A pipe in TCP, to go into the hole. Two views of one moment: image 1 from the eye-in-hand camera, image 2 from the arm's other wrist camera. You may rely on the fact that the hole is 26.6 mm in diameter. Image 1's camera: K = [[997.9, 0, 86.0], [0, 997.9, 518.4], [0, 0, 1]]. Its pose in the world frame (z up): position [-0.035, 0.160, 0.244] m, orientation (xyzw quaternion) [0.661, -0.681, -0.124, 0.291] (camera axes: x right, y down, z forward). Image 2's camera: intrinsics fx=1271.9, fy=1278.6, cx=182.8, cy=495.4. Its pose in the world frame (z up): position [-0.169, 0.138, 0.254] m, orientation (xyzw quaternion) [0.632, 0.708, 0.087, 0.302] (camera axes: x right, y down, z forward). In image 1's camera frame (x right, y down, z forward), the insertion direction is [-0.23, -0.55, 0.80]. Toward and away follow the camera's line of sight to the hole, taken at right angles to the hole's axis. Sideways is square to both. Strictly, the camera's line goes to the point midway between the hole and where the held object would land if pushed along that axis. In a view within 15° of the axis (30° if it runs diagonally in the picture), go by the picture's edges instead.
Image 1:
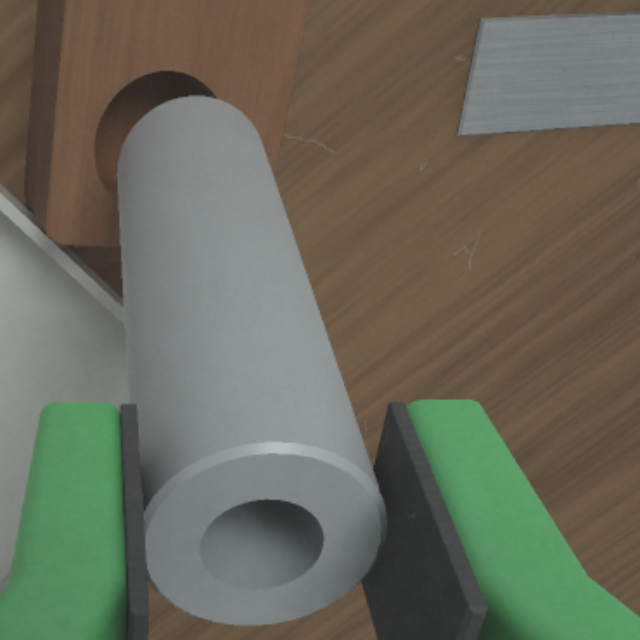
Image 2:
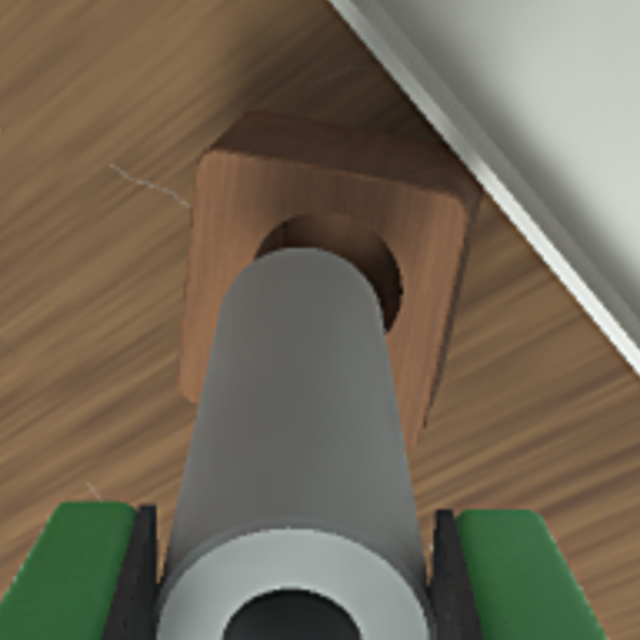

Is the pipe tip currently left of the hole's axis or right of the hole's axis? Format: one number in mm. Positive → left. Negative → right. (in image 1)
0.0

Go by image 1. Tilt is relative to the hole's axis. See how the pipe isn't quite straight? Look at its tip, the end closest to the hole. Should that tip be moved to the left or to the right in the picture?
Left

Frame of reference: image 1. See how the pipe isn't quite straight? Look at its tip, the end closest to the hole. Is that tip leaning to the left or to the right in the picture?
Right

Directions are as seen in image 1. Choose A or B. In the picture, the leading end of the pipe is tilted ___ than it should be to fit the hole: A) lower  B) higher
B

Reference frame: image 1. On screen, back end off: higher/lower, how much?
Lower, 7°

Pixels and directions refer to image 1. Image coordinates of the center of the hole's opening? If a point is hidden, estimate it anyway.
[161, 145]

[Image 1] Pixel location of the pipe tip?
[190, 171]

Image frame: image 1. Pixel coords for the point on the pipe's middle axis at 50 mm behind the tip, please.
[218, 316]

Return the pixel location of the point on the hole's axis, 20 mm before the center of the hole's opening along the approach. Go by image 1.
[194, 174]

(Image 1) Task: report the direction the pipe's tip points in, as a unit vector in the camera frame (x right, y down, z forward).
[0.00, -0.66, 0.75]

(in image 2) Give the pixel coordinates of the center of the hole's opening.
[325, 287]

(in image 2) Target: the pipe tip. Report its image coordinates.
[299, 328]

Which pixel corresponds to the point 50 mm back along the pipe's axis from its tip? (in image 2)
[296, 450]

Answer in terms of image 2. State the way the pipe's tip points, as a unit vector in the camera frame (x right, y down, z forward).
[0.09, -0.42, 0.90]

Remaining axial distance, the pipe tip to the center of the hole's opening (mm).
17.8 mm

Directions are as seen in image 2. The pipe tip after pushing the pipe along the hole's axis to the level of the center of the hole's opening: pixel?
[324, 286]

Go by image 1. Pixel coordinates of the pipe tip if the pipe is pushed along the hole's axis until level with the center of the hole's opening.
[161, 146]

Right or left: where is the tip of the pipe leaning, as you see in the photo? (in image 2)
left

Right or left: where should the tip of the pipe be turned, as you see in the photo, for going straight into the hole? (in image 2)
right
